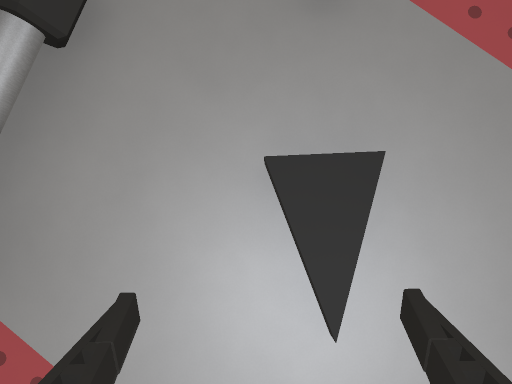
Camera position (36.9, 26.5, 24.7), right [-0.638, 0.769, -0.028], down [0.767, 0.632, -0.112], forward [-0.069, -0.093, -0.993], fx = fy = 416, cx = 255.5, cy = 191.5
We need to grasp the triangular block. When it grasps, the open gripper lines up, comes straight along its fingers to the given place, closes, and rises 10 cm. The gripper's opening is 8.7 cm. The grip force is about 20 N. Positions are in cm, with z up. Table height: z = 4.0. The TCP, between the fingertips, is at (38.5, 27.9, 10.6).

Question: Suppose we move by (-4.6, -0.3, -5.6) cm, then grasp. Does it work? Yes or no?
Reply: Yes
